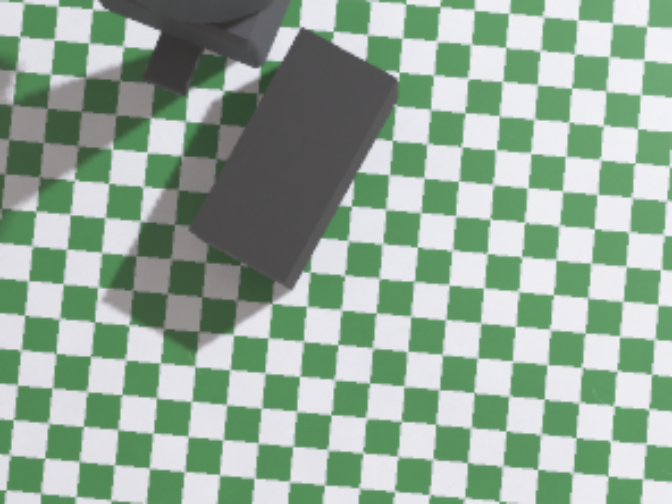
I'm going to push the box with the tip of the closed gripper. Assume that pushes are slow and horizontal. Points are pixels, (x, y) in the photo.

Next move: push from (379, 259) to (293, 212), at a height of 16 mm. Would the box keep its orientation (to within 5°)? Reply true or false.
false

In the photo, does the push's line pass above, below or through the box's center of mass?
Below it

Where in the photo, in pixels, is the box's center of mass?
(296, 162)
